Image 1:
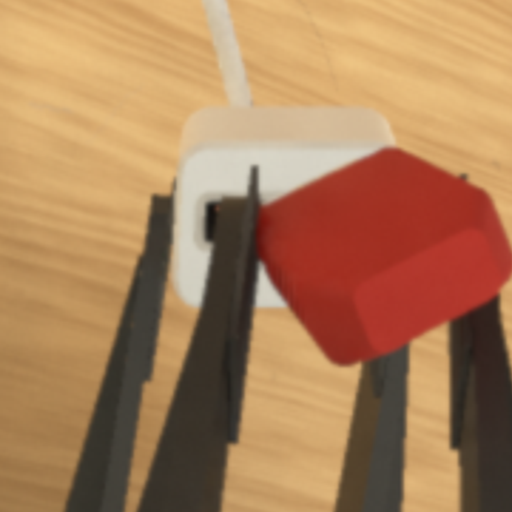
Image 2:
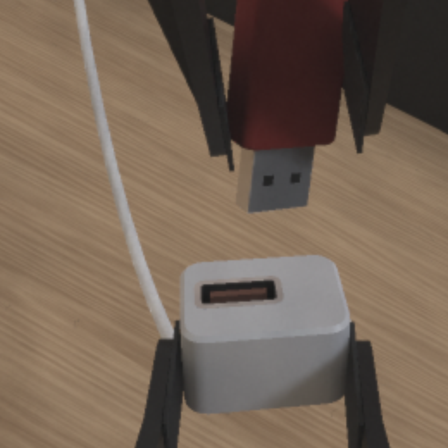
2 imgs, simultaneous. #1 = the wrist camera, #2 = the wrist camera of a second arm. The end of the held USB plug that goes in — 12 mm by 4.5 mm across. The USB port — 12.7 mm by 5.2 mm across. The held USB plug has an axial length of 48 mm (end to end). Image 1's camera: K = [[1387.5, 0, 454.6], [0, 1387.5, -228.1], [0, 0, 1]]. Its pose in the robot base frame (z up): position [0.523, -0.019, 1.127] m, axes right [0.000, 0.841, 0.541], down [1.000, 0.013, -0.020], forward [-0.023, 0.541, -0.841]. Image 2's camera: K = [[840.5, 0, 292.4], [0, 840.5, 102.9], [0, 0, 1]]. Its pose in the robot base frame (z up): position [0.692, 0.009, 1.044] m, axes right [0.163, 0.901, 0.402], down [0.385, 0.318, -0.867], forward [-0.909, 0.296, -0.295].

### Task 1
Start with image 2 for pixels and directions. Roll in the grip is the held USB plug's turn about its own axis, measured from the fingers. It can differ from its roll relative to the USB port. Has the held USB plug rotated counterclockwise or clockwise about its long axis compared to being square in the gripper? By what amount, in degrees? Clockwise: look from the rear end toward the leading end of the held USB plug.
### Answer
Counterclockwise, 25°
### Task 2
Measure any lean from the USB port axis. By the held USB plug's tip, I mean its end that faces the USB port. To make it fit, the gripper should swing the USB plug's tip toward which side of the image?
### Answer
Right
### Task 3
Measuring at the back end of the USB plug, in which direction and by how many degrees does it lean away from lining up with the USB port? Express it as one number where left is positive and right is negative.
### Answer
-7°
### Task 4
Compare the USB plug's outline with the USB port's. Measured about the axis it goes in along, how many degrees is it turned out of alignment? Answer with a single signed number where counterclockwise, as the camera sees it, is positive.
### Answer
+23 degrees
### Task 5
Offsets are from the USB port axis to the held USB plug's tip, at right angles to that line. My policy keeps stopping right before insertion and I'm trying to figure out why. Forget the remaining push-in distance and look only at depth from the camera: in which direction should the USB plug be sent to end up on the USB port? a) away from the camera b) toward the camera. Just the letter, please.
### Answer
b
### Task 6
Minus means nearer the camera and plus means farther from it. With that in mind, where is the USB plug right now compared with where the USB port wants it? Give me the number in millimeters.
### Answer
+7.5 mm
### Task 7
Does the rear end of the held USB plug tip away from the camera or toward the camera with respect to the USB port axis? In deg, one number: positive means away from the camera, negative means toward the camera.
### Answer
11
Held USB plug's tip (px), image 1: (316, 198)
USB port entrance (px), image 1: (256, 221)
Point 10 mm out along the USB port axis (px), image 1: (257, 252)
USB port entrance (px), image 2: (238, 292)
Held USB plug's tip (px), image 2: (271, 205)
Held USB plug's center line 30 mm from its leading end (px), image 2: (292, 34)
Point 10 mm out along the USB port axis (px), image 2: (237, 243)
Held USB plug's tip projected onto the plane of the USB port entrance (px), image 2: (271, 264)
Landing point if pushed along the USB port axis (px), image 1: (311, 164)
